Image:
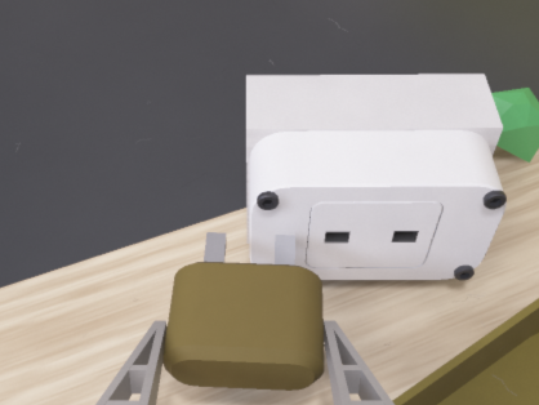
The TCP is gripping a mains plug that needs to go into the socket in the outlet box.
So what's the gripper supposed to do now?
Swing the mains plug's tail end 3° to the right, pivoting on its leading end. Shift the mains plug 3.9 cm to the right and 0.6 cm further from the camera. Then slide it straight in.
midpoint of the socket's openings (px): (371, 237)
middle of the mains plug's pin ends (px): (250, 236)
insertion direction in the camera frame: [0.00, -0.80, 0.60]
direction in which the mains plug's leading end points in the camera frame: [0.05, -0.80, 0.60]
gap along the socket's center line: 0.1 cm
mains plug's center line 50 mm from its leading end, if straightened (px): (251, 373)
